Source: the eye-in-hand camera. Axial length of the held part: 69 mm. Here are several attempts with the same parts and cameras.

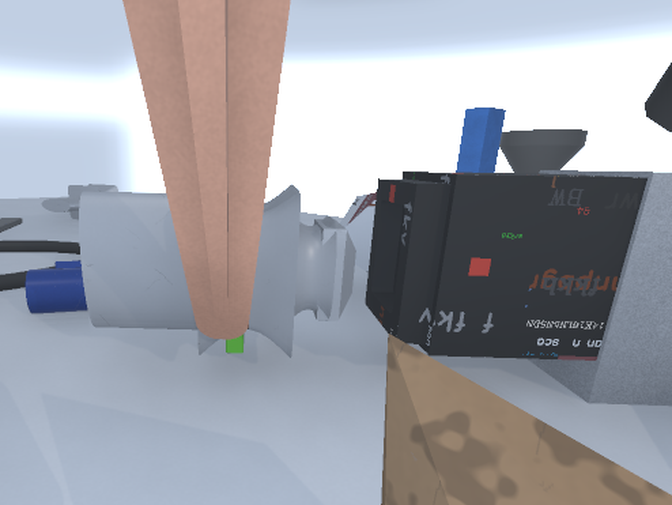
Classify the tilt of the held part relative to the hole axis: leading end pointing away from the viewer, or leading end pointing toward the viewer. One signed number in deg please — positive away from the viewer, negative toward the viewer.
0

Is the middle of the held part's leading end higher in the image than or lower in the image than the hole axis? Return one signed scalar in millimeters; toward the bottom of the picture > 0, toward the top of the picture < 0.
4

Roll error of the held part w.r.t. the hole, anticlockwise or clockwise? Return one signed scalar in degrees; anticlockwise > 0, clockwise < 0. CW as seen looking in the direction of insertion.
-1

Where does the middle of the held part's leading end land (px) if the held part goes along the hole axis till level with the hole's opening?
[384, 269]

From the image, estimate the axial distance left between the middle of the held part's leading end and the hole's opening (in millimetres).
9 mm

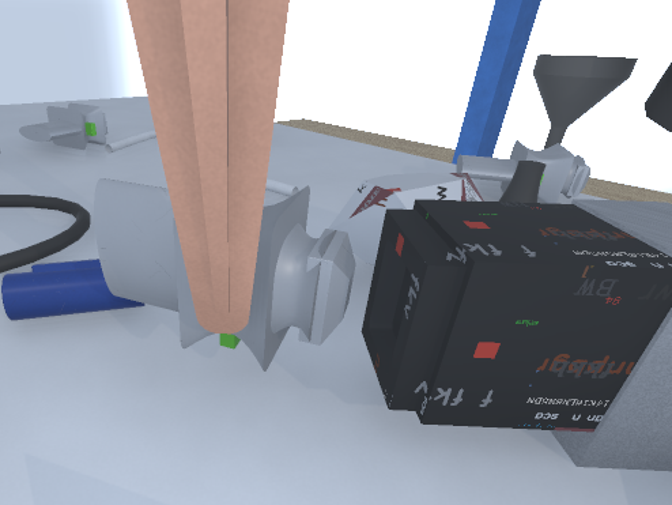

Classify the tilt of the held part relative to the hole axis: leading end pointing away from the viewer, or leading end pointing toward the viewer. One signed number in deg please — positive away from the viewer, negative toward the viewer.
-17

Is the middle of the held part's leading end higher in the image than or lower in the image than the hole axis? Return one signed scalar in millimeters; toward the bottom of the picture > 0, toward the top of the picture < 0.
-3

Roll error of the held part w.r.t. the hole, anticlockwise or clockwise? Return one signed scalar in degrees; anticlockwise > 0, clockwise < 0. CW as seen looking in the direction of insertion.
-1

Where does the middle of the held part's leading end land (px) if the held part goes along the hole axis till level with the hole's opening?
[385, 293]

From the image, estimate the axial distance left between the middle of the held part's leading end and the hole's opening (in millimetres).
9 mm

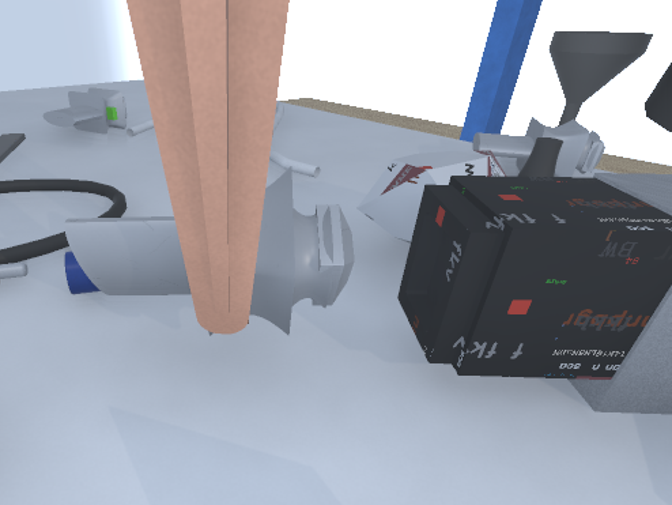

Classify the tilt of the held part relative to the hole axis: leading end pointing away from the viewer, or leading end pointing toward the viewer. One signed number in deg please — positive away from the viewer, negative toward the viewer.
-2

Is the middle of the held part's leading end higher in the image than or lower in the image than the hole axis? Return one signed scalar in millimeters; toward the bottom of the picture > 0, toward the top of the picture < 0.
-3

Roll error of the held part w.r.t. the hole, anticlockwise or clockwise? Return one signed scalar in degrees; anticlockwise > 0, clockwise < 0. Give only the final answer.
-32

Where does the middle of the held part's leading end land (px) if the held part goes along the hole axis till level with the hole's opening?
[429, 259]

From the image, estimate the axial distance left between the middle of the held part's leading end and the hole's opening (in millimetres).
21 mm

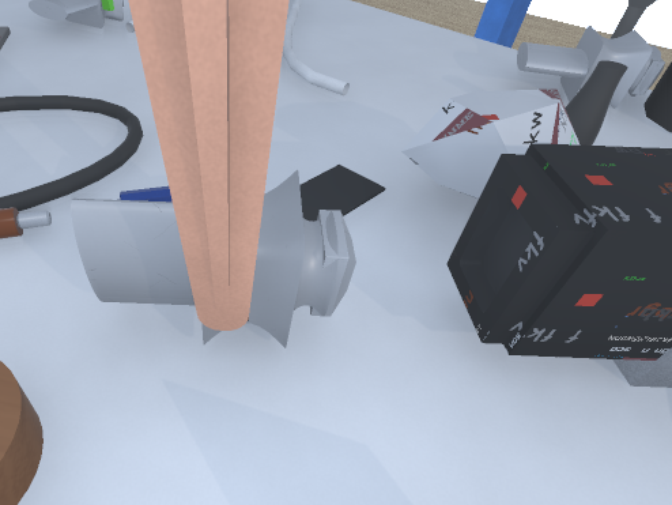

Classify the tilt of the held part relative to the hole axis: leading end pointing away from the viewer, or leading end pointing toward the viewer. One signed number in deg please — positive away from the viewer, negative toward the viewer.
0

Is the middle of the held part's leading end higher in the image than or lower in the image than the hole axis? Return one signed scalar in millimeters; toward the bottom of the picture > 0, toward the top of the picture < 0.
5

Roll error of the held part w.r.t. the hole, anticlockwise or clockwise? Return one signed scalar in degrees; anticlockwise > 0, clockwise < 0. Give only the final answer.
-4

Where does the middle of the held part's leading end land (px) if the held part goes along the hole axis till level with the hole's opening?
[479, 270]

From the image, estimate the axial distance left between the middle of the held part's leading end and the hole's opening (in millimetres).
35 mm

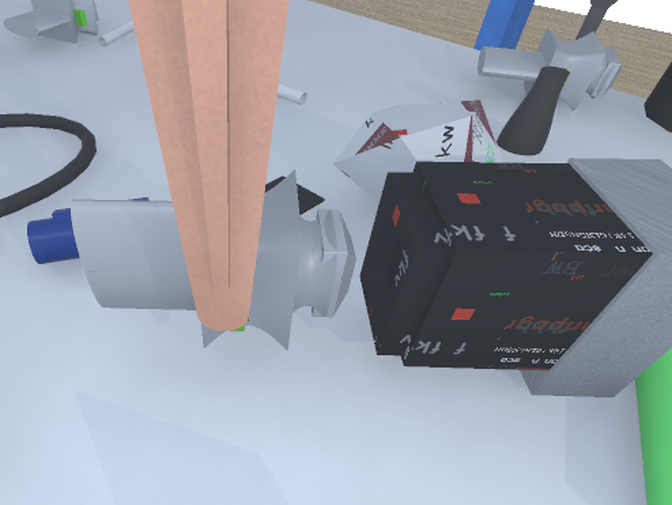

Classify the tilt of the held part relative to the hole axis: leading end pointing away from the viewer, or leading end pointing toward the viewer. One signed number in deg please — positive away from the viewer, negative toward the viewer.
0

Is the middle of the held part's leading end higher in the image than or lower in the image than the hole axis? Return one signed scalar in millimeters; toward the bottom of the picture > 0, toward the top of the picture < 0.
0

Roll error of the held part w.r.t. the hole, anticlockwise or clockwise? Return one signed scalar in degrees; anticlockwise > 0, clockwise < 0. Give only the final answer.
0

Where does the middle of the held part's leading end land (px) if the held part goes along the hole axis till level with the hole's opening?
[382, 265]

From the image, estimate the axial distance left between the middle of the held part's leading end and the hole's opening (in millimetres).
8 mm

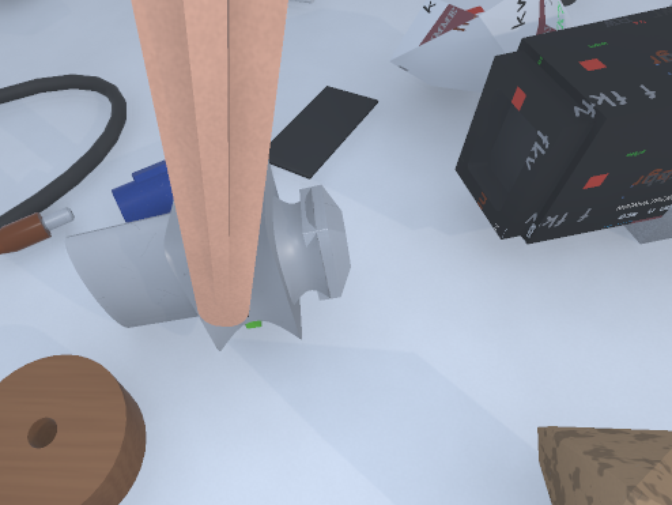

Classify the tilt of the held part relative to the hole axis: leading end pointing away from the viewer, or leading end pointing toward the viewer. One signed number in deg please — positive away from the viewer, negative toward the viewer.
-13

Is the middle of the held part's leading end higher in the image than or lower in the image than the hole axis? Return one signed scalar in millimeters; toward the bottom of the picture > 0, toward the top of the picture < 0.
14

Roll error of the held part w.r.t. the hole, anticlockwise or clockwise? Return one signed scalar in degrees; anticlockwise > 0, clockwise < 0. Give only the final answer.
10

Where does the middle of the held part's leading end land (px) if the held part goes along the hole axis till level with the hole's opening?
[536, 200]

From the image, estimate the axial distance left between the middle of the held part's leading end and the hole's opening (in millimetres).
47 mm

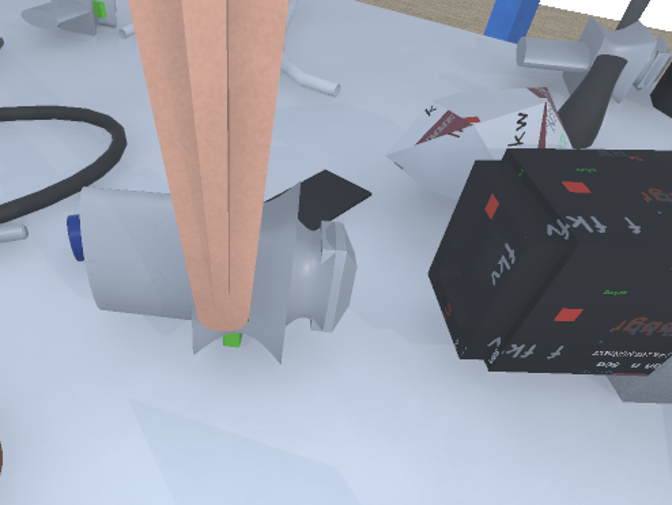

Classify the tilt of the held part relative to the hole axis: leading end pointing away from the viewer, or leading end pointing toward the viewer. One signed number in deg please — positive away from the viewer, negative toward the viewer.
-4

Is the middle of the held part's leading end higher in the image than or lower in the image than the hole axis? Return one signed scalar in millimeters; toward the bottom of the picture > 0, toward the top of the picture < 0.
5

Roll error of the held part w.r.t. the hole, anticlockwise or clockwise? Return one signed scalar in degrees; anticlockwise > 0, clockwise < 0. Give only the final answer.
14

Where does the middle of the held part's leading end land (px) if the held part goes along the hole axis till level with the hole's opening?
[456, 281]

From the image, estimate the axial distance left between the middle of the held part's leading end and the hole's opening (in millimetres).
26 mm
